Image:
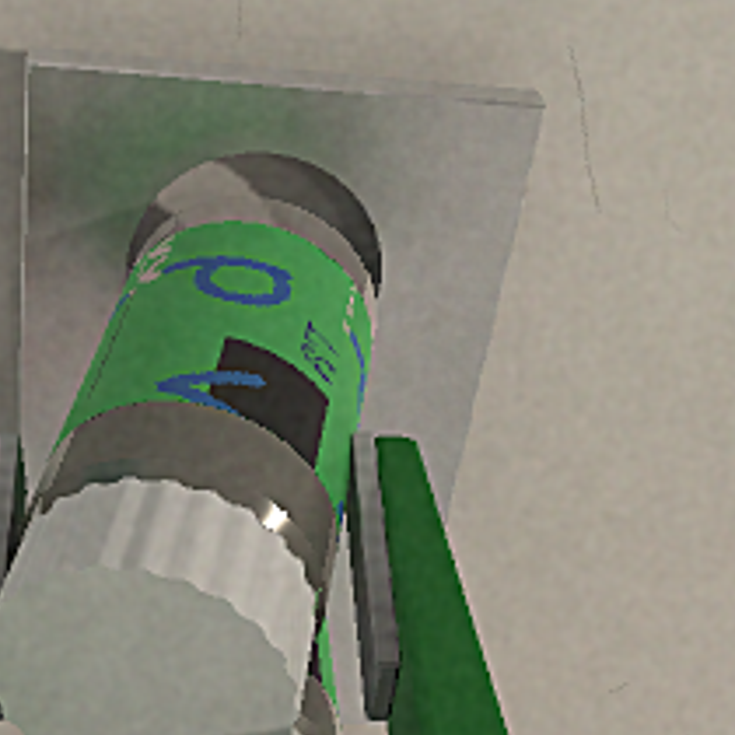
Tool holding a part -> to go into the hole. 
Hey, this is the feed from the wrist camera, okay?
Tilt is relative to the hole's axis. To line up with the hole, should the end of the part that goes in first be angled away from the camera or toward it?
away
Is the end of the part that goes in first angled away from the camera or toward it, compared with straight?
toward
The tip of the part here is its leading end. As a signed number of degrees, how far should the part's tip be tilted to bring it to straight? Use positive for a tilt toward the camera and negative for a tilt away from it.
-4°
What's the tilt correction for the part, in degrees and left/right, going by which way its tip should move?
12° left
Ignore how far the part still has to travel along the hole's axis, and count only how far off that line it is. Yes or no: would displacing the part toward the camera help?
Yes
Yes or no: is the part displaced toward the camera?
No
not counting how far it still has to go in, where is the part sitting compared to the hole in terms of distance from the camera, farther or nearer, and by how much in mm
farther, 2 mm
